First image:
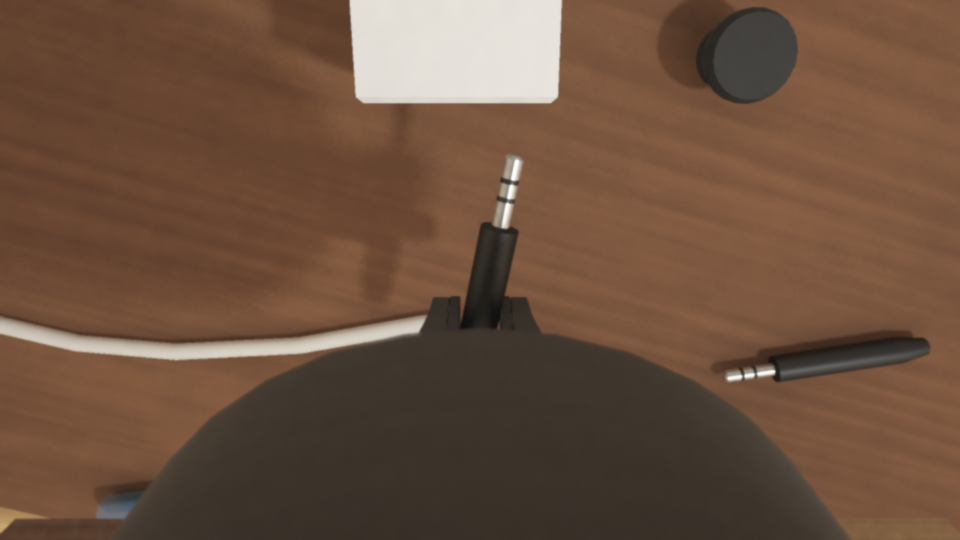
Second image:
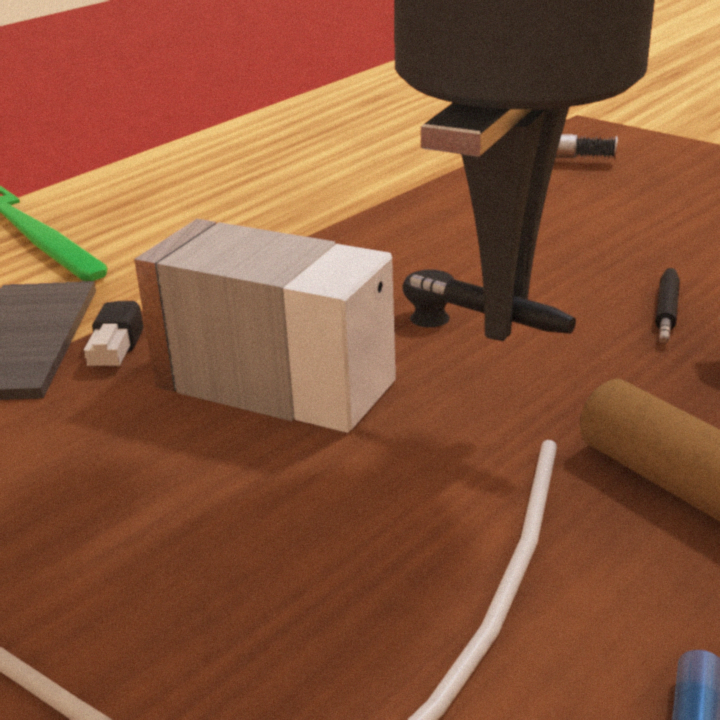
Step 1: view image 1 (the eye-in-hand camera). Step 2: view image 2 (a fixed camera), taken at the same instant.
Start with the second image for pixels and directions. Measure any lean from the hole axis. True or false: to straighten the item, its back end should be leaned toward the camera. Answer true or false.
false

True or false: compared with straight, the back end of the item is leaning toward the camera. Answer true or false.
true

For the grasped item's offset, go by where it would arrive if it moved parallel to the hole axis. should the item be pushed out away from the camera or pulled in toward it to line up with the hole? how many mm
pulled in toward the camera, 1.7 mm

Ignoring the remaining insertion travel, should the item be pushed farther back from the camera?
No.

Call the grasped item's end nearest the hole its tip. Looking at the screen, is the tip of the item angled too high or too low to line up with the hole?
Too high

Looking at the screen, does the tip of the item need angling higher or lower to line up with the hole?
Lower

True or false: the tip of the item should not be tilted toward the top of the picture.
True

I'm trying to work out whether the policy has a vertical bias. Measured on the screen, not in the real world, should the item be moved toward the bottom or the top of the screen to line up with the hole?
Bottom
